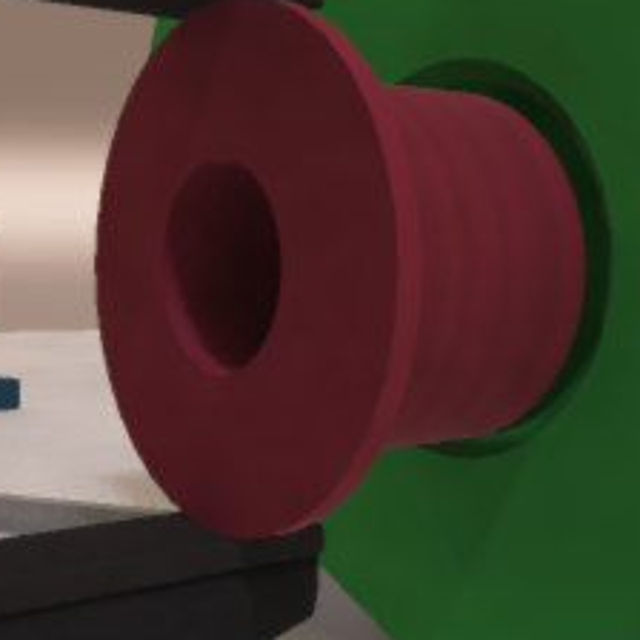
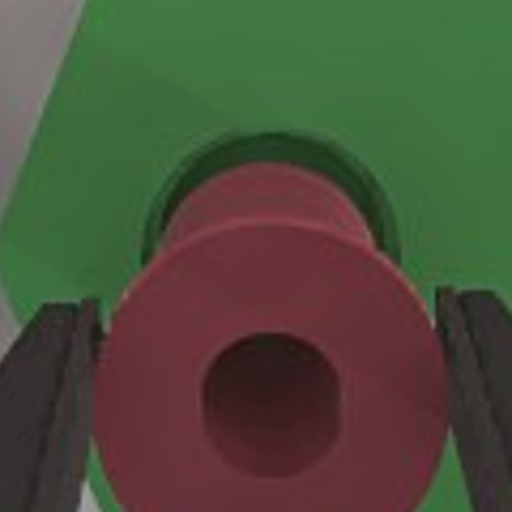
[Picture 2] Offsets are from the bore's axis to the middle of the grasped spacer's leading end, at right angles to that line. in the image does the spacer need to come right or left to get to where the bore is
right
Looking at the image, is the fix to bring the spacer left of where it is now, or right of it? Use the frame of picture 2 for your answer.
The fix is to bring it right.
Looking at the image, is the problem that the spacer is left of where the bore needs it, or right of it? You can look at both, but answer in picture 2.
It's left of it.
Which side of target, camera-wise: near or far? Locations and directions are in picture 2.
Far.
